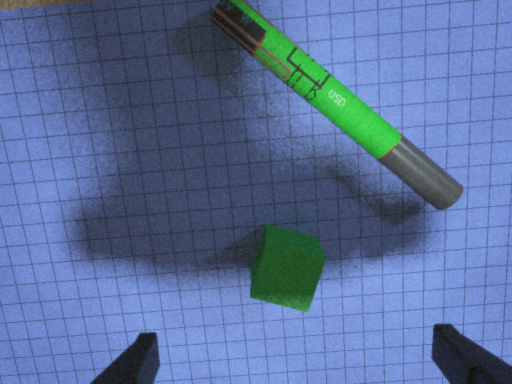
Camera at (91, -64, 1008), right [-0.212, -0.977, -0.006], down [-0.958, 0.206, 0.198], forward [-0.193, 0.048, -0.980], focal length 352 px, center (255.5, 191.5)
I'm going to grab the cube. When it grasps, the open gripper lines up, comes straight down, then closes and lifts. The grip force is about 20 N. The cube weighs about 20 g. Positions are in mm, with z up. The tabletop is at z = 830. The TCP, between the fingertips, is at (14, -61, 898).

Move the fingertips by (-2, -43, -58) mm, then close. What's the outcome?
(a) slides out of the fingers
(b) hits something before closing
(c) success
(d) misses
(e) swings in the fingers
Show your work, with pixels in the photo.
Open fingertips: (272, 264) and (460, 257)
Their height above the table: 10 mm
Way in: a finger hits the cube at (272, 293).
Answer: b

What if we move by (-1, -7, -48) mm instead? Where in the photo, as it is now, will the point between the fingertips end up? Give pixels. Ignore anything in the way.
(299, 282)

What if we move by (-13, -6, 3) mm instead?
(319, 379)

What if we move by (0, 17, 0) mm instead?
(248, 354)

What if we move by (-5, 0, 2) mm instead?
(297, 361)
